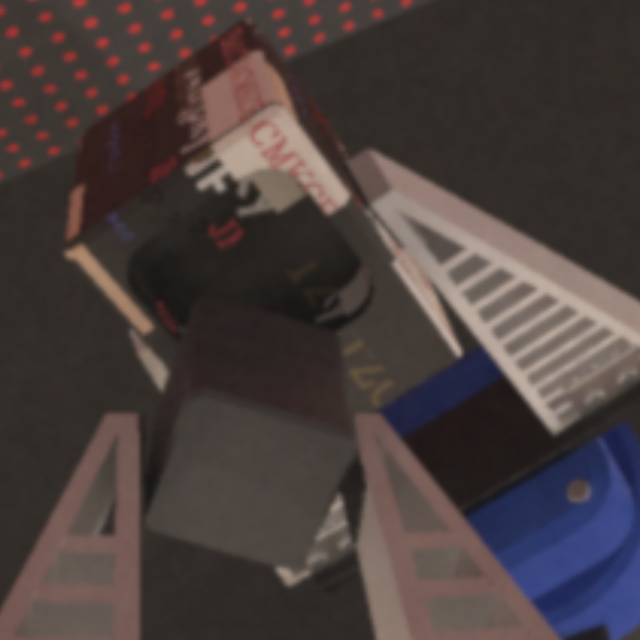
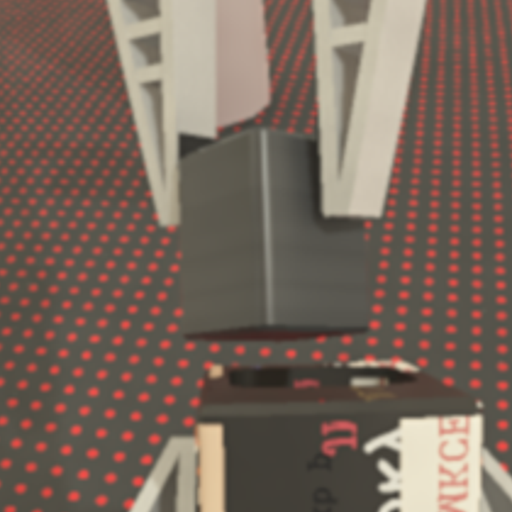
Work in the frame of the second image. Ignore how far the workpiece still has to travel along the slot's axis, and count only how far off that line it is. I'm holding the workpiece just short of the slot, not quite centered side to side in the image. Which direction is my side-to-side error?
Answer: Leftward.

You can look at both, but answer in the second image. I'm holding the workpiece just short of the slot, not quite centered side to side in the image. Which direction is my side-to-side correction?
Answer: Rightward.

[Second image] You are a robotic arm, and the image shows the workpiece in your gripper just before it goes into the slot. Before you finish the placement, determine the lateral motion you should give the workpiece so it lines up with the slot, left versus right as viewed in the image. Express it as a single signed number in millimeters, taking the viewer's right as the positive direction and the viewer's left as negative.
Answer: +6 mm

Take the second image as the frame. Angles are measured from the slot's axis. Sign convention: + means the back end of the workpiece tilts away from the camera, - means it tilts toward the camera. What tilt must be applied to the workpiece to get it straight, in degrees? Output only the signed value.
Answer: -7.6

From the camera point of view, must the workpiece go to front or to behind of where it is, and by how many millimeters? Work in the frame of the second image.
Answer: To behind, 9 mm
